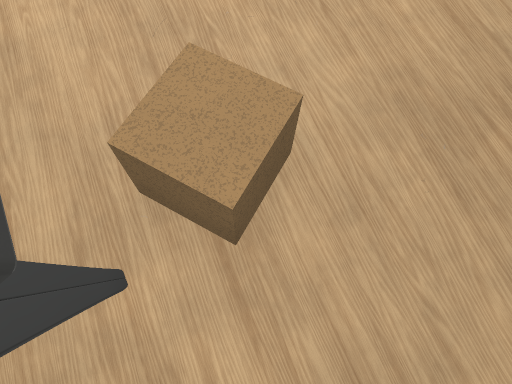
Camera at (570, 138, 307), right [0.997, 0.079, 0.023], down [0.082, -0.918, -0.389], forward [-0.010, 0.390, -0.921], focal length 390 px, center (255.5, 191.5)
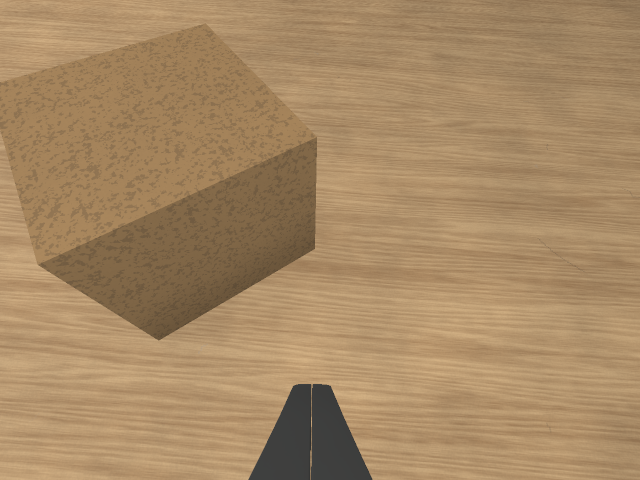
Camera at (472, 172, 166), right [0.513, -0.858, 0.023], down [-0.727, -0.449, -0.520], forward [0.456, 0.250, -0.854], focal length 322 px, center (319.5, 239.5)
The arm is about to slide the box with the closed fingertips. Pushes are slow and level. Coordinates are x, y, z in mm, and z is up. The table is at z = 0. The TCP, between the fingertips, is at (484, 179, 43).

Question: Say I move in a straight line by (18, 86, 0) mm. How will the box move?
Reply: It slides, and turns clockwise by about 15° (seen from above).
